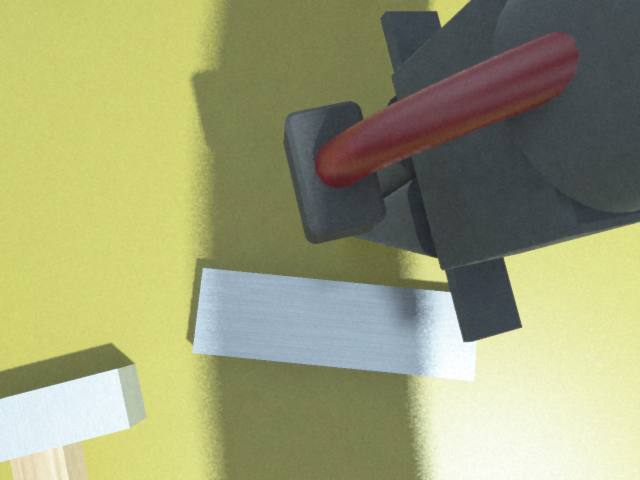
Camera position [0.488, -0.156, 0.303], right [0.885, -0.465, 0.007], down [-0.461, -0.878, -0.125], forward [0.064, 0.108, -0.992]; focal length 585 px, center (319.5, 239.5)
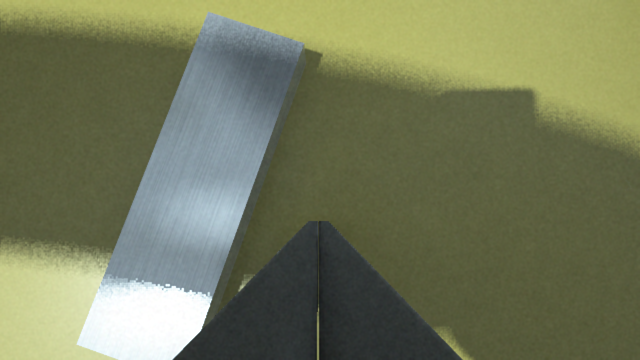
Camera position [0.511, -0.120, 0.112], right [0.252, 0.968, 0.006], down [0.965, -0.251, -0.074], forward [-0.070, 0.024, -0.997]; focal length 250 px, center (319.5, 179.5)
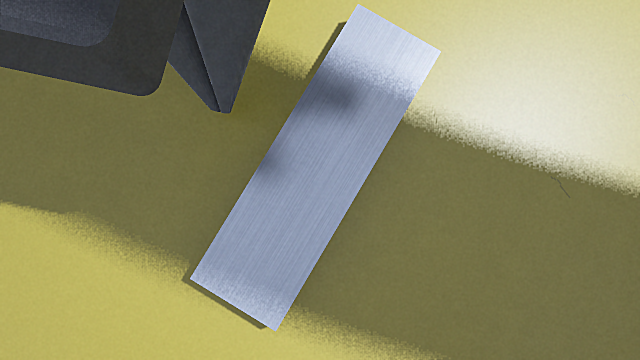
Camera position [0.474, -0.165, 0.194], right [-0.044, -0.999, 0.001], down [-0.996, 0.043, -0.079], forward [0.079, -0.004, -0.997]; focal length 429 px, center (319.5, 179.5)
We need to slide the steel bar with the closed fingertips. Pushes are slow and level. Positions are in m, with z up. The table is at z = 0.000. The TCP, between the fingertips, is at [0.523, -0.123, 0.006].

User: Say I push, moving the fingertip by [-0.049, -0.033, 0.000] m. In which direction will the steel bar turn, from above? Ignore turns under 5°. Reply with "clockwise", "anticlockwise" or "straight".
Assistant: anticlockwise
